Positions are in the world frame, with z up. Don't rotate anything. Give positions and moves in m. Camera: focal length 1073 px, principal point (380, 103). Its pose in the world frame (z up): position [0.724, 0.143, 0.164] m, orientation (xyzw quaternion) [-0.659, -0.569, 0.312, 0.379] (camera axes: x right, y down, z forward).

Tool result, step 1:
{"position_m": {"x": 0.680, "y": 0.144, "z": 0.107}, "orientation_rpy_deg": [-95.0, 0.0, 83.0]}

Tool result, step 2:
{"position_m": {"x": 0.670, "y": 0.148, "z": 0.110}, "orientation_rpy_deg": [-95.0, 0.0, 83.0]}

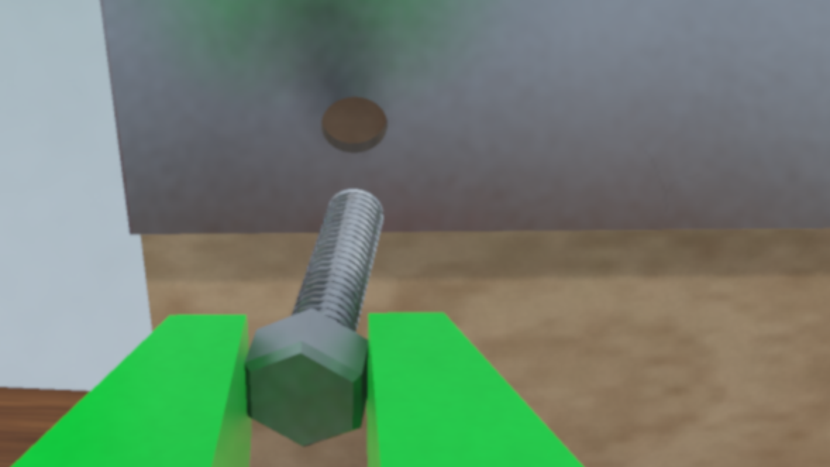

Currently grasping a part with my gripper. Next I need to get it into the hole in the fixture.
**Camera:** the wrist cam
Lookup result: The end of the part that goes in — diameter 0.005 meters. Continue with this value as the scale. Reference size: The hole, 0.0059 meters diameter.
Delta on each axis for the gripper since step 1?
{"x": -0.010, "y": 0.004, "z": 0.003}

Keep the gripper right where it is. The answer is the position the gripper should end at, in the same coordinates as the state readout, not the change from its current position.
{"x": 0.670, "y": 0.148, "z": 0.110}
